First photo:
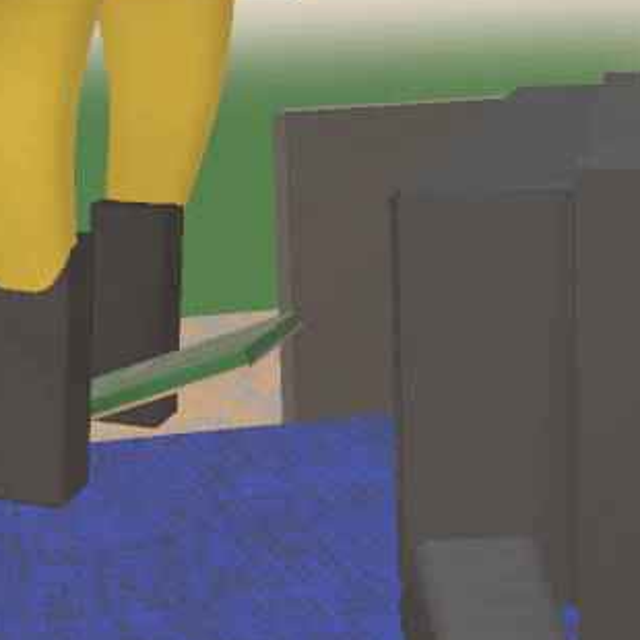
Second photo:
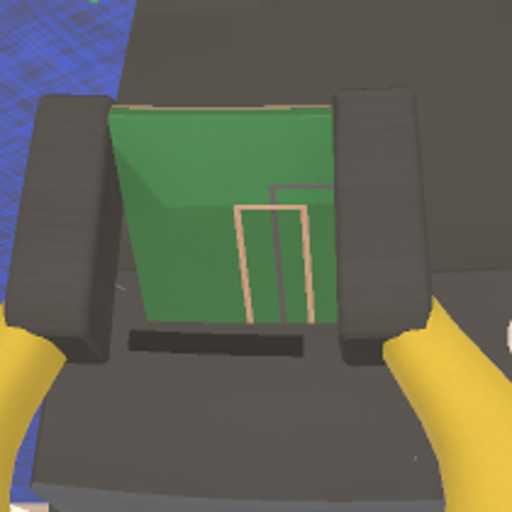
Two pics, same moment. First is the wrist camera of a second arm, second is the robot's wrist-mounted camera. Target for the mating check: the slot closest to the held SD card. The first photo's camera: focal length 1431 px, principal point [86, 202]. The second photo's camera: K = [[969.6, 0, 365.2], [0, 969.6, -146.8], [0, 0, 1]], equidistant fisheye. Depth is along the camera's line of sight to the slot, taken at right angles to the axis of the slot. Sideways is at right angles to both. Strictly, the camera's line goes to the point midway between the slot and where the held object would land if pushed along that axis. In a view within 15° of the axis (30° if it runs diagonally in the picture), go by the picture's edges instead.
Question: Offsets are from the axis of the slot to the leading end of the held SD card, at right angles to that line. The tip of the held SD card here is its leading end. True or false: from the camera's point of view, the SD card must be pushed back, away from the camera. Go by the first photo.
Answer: False
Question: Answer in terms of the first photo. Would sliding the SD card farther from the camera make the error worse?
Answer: Yes
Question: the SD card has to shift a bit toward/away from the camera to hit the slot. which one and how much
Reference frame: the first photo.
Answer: toward, 5.7 mm
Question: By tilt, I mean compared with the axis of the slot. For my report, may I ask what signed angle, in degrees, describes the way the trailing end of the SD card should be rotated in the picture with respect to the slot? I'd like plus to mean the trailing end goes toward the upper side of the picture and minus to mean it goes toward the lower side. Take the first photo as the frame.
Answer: +19°
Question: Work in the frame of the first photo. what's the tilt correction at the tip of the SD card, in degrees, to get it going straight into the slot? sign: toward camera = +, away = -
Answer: -6°
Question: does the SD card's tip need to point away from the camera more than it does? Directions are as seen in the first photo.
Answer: yes
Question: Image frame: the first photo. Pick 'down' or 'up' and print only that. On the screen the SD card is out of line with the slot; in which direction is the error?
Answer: up
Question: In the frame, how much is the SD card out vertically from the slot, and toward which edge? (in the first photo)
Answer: 4.8 mm, toward the top edge
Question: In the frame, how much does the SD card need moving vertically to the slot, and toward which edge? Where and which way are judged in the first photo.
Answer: 4.8 mm, toward the bottom edge
